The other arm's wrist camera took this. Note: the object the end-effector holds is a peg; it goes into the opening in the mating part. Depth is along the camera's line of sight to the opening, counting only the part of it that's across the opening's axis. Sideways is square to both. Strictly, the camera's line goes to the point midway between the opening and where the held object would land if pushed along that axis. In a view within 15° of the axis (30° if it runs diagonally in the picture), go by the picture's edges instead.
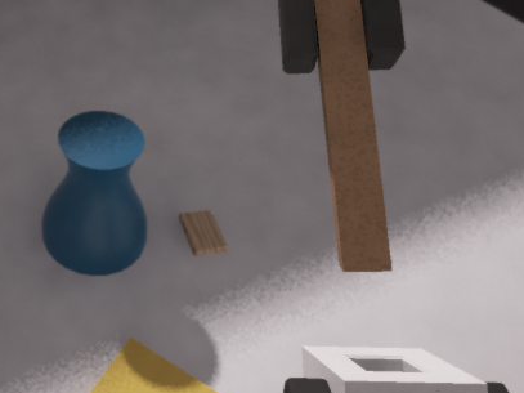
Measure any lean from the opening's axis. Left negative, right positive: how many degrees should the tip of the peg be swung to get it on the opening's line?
-3°
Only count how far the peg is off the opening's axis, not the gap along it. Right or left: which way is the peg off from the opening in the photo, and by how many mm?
Left, 3.0 mm
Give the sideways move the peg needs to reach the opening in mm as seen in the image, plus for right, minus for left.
+3.0 mm
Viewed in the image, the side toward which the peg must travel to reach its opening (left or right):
Right
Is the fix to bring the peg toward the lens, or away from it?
Toward the lens, 31.4 mm.
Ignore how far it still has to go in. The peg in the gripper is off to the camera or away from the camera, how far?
Away from the camera, 31.4 mm.
